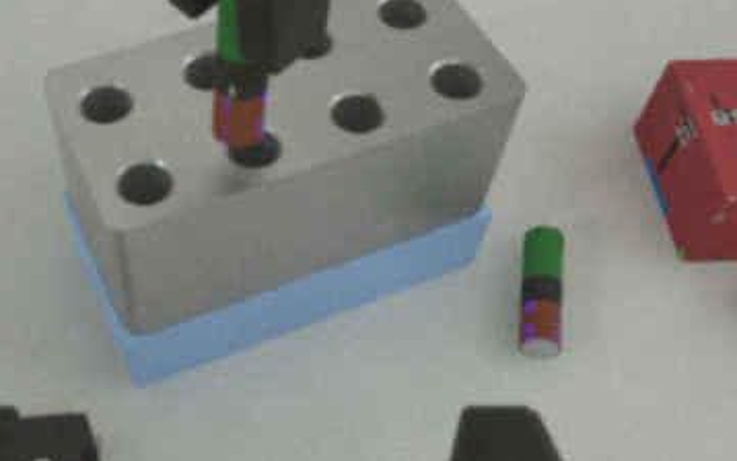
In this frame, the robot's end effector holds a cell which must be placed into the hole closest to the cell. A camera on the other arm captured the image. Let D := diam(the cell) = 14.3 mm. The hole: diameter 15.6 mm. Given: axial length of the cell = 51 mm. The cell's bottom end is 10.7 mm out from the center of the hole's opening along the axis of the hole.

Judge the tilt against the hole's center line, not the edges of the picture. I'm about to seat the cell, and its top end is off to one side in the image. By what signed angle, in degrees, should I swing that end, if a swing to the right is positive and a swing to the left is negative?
-3°
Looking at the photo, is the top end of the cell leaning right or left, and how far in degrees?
Right, 3°
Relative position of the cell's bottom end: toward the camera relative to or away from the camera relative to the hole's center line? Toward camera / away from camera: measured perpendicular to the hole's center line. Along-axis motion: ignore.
Toward
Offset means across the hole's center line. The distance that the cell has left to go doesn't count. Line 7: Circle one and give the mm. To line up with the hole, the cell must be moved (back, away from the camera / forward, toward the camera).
Back, away from the camera, 4.4 mm
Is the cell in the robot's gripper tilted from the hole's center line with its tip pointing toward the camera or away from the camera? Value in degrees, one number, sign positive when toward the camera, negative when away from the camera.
7
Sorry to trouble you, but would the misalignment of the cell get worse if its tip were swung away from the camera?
No
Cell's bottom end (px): [237, 131]
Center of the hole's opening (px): [253, 145]
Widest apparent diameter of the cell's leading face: 52 px
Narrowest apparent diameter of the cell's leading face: 34 px
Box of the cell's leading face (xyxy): [211, 114, 263, 148]
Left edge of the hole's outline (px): [226, 145]
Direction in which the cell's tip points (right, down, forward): [-0.04, 0.62, 0.78]
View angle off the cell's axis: 50°
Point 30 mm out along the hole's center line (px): [256, 66]
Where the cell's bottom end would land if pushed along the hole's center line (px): [237, 157]
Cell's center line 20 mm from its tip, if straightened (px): [237, 76]
